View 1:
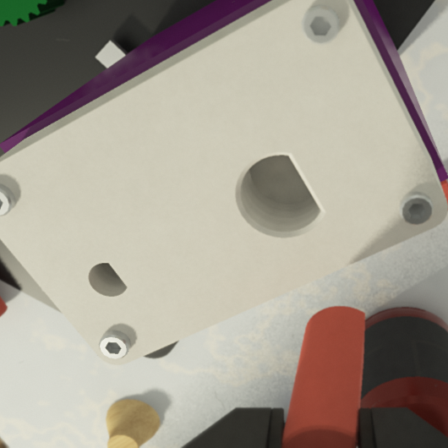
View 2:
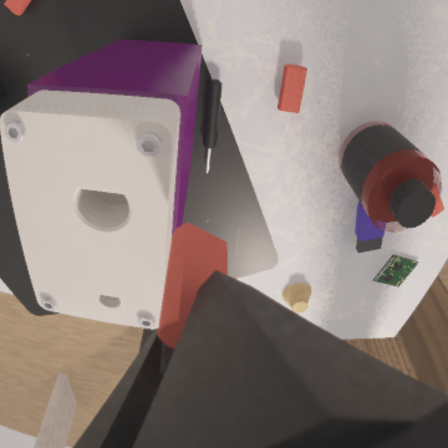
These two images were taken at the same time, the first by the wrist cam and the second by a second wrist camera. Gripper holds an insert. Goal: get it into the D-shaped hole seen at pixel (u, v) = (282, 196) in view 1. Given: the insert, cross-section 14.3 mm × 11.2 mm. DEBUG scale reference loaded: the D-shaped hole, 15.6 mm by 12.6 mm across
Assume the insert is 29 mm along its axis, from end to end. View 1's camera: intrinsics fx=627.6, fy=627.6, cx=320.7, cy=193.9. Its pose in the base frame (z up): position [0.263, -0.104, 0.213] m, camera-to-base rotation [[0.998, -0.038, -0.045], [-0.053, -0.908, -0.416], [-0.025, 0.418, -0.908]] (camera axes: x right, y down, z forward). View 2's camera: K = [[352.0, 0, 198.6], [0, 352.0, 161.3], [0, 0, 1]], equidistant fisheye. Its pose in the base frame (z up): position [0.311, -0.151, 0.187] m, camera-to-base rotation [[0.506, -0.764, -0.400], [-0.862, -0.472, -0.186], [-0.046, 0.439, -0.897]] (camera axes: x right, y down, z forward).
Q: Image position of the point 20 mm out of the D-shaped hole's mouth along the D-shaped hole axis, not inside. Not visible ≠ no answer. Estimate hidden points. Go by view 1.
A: (271,251)
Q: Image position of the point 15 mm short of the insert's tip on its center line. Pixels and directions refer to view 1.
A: (335,394)
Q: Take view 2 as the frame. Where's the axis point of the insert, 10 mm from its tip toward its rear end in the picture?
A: (197,270)
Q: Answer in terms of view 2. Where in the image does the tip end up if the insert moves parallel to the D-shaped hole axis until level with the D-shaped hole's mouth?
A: (200,224)
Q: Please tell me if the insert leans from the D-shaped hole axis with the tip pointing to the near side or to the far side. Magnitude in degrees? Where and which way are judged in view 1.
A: 3° to the near side
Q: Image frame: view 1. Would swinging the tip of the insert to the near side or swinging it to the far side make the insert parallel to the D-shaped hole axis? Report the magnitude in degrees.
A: 3° to the far side
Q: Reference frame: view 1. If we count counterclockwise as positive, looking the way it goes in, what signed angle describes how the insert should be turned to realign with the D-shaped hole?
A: 28°
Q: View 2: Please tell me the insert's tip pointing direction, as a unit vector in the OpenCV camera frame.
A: [0.05, -0.53, 0.85]
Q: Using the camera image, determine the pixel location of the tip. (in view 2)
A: (199,240)
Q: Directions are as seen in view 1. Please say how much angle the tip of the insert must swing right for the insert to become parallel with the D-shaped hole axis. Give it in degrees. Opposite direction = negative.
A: -5
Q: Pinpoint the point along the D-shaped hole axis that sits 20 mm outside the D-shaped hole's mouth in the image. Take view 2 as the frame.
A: (78,253)
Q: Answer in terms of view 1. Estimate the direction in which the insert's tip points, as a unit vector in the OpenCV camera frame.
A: [0.11, -0.46, 0.88]
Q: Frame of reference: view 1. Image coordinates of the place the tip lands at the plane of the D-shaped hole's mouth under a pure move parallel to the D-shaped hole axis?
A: (342,312)
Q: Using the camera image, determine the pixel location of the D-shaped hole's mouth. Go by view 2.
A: (101,207)
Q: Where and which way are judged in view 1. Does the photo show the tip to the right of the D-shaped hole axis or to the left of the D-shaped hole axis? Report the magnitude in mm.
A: 13.0 mm right
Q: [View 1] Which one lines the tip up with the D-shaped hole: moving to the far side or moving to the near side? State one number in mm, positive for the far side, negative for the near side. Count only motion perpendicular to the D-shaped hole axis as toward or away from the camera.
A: -24.6
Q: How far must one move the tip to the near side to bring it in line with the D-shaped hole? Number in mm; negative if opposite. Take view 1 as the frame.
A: 24.6
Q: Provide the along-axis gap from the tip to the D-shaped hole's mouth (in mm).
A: 7.1
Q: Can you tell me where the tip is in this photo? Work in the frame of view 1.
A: (342,334)
